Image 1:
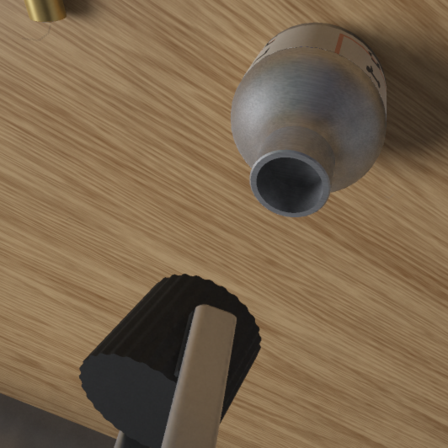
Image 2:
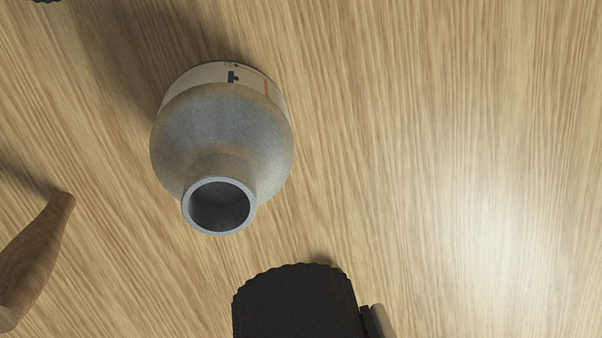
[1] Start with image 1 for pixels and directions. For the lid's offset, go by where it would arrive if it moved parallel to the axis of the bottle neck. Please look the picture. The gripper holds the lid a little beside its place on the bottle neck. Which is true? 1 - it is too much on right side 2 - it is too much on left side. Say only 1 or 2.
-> 2
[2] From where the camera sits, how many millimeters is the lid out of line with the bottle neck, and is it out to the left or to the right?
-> 10.0 mm, to the left
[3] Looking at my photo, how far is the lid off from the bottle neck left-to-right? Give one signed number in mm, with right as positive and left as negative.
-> -10.0 mm
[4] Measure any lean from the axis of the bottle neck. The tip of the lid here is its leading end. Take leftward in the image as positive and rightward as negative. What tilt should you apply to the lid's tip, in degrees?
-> 12°
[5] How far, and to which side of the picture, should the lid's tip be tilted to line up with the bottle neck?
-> 12° to the left
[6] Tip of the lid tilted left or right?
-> Right
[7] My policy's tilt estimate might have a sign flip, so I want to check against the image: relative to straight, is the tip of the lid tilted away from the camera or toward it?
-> The tip is tilted away from the camera.
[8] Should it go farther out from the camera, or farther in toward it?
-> Farther in toward the camera, 19.7 mm.
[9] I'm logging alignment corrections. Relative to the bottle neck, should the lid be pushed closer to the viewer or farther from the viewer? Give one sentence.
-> It should be pushed closer to the viewer.
